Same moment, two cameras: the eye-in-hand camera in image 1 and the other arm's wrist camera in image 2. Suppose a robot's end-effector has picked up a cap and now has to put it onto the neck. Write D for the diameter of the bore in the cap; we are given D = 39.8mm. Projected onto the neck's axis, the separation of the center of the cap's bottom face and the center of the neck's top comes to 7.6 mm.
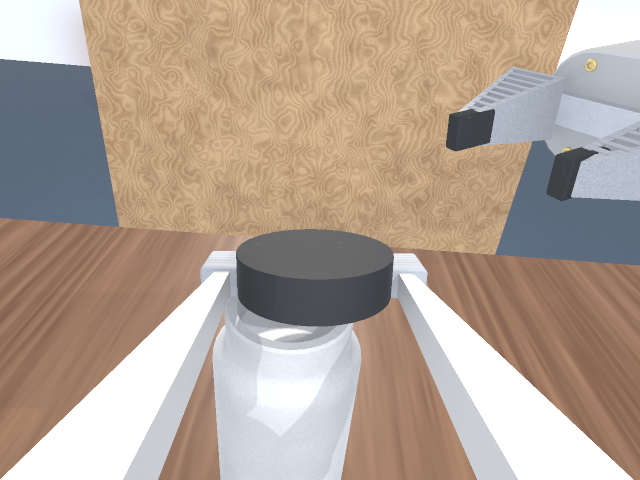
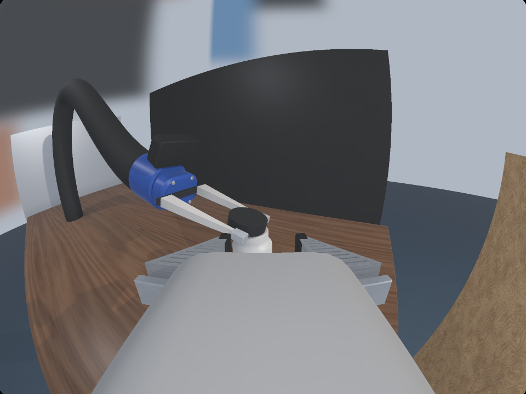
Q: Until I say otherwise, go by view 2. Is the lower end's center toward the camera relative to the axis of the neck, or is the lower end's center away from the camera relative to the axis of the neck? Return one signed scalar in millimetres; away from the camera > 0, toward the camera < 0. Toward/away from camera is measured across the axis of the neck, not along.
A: -4.4

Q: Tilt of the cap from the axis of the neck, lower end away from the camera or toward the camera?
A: away

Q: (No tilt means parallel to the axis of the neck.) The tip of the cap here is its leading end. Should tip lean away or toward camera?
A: toward

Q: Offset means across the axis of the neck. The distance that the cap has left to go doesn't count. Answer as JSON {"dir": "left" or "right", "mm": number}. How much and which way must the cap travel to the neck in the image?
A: {"dir": "right", "mm": 5.5}

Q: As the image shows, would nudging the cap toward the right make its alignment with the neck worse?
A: No

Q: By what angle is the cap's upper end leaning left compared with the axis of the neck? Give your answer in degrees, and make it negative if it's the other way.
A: -13

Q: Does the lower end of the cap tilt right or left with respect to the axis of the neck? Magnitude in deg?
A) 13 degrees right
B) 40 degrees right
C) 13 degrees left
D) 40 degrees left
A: C
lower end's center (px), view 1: (314, 290)
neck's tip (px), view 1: (290, 304)
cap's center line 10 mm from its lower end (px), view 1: (315, 257)
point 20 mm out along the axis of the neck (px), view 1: (293, 248)
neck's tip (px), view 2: (251, 229)
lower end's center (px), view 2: (246, 225)
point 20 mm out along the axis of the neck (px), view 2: (250, 213)
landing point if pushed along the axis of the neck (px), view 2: (246, 231)
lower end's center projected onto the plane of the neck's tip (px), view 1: (312, 311)

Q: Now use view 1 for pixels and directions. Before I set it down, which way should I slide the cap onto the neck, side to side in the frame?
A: Left
